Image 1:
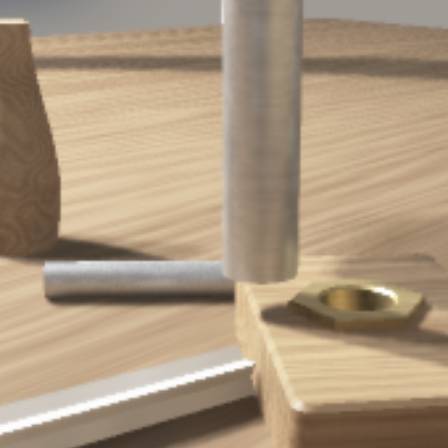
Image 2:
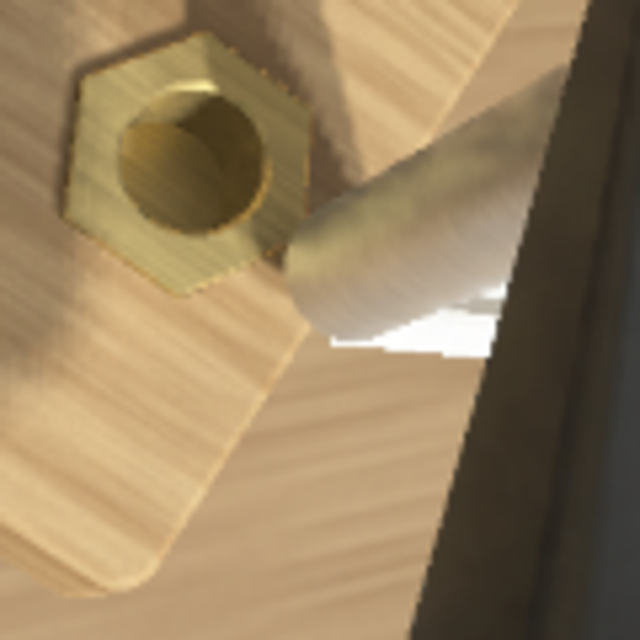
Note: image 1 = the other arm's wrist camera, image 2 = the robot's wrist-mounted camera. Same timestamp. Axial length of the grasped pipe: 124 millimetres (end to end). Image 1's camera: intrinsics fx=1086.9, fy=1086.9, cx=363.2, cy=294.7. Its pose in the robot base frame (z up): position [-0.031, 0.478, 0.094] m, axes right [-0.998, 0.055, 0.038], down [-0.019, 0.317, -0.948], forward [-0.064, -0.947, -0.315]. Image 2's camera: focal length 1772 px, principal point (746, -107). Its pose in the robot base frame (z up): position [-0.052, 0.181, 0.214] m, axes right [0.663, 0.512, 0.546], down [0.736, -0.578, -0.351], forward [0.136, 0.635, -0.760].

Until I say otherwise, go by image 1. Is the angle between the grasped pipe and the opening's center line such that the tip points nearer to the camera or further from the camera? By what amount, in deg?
0°
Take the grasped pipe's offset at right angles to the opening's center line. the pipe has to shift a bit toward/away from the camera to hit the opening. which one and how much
away, 1.9 mm
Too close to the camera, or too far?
Too close.
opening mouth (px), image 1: (357, 297)
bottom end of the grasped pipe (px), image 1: (260, 272)
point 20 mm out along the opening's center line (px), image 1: (361, 206)
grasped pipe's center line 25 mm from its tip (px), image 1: (261, 154)
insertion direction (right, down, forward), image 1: [-0.04, 0.95, 0.31]
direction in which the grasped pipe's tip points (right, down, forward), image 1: [-0.04, 0.95, 0.32]
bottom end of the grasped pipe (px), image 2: (354, 270)
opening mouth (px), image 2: (196, 158)
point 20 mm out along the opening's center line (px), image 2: (256, 111)
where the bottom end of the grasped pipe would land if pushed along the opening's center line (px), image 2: (335, 279)
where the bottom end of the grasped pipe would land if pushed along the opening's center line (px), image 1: (260, 298)
